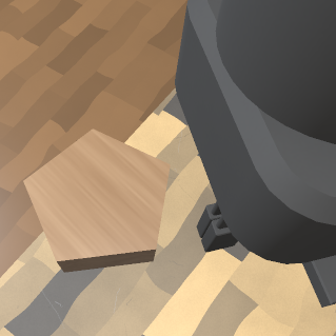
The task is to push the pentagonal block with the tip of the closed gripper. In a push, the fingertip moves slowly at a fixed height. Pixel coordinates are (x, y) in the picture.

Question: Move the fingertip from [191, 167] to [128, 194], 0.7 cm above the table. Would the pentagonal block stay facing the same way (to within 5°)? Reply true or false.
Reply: true
